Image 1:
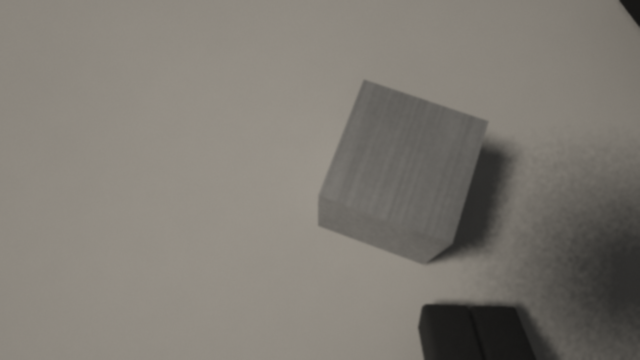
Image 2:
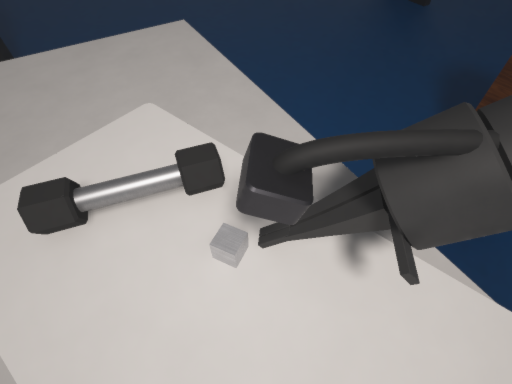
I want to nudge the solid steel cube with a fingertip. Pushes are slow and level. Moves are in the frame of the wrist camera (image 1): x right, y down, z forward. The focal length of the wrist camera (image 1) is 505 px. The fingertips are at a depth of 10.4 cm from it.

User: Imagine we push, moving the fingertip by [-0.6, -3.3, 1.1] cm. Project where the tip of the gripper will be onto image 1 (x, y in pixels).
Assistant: [426, 160]

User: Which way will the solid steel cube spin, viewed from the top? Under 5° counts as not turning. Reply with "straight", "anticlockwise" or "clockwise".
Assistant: anticlockwise
